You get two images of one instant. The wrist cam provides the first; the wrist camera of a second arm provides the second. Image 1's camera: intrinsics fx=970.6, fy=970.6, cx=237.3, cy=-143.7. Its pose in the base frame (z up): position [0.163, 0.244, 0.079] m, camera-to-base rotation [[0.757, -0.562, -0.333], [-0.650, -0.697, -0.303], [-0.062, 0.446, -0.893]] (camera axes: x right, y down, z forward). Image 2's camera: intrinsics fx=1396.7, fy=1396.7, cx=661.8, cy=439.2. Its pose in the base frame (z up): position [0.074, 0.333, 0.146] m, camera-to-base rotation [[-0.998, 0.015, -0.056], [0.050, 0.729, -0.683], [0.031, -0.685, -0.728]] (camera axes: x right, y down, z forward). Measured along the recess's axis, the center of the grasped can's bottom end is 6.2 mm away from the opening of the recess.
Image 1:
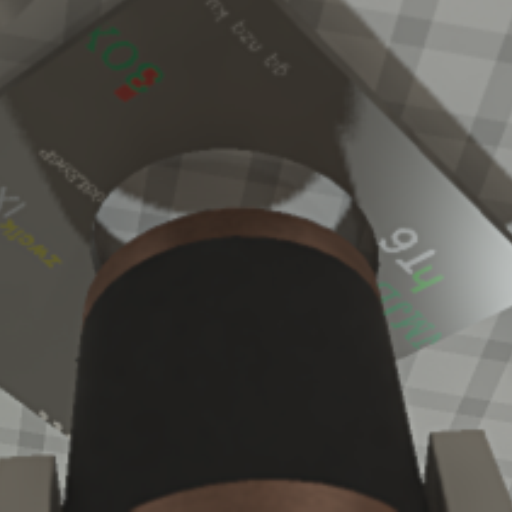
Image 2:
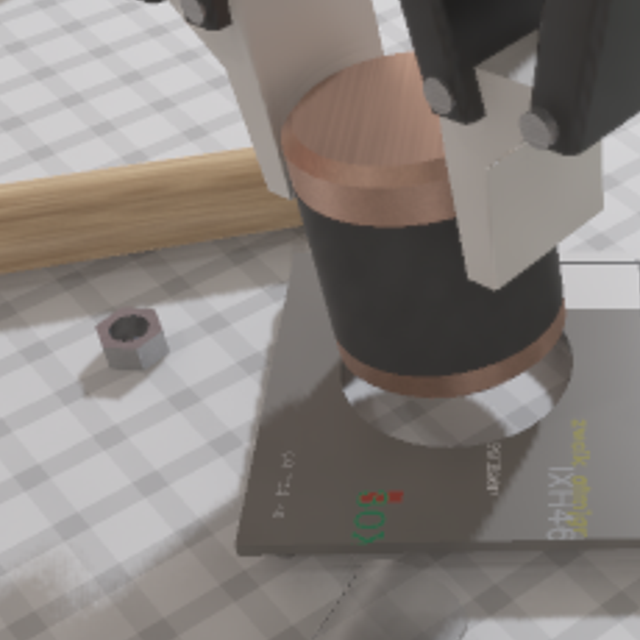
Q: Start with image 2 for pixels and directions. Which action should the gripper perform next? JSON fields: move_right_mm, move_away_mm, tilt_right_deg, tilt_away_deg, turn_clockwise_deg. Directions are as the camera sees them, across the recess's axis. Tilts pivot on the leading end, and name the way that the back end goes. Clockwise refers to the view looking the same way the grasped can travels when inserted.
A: {"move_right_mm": 0.0, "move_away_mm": -0.3, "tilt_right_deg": 4, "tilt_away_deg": -5, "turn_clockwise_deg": 0}
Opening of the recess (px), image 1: x=233, y=259
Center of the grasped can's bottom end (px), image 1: x=232, y=302
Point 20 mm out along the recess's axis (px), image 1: x=221, y=411
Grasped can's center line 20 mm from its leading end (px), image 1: x=242, y=470
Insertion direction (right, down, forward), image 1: [0.06, -0.45, 0.89]
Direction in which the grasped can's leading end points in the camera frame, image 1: [-0.05, -0.45, 0.89]
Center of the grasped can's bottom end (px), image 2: x=454, y=332
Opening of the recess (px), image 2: x=457, y=362
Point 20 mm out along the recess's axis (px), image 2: x=447, y=264
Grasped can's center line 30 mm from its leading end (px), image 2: x=419, y=164
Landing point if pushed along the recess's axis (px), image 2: x=457, y=361
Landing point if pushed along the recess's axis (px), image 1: x=235, y=260
